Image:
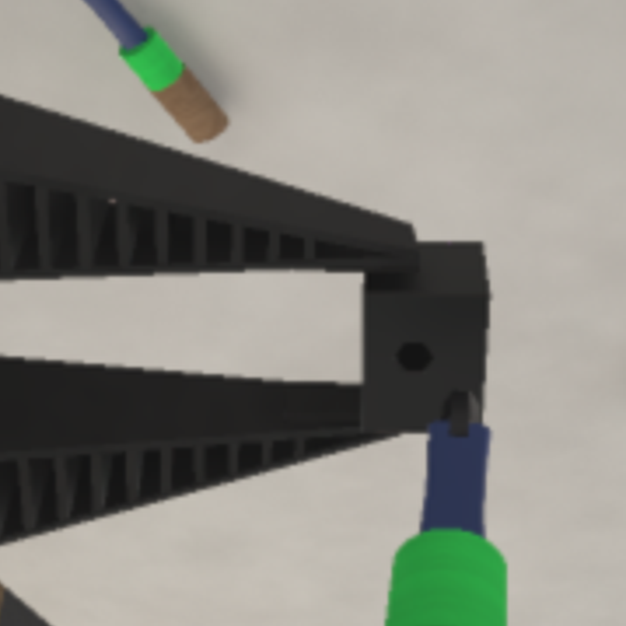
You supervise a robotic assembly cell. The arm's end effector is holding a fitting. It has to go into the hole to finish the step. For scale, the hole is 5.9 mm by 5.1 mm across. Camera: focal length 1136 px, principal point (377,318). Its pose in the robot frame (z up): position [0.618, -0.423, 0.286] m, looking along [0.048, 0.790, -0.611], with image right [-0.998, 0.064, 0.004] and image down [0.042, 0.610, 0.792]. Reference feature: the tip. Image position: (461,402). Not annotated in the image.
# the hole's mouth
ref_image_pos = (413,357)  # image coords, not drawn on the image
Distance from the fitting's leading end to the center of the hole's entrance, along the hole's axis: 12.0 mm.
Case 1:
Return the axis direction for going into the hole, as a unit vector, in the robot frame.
[0.00, 0.40, -0.92]
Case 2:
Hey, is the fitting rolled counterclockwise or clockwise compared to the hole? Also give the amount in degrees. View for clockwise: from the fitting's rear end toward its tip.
counterclockwise, 1.1 deg
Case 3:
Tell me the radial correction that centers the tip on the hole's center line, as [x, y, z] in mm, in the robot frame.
[6.7, -0.7, -0.3]
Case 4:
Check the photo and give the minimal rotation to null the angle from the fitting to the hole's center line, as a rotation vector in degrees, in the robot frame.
[3, -4, -2]
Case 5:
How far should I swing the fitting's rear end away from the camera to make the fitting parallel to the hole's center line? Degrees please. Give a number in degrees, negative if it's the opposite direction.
-3.1
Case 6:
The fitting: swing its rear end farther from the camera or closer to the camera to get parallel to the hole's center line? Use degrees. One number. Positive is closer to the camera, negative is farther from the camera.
3.1
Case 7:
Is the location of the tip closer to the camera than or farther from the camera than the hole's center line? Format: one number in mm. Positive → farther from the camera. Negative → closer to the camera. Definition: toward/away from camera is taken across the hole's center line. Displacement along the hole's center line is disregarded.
0.8
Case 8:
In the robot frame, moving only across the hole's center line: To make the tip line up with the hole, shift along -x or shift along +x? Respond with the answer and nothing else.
+x
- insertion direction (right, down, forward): [0.02, -0.48, 0.88]
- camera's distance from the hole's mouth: 17.4 cm
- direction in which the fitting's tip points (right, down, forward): [0.10, -0.53, 0.84]
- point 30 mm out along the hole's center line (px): (415,475)
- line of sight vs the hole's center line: 30.6 deg
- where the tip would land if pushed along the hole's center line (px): (458,359)
